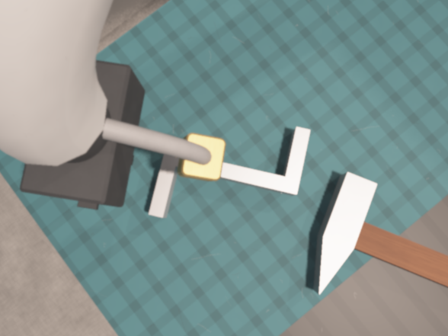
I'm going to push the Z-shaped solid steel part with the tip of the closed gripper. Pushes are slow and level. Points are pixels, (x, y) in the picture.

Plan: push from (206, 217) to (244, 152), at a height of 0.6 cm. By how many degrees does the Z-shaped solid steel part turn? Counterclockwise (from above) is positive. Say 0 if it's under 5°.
0
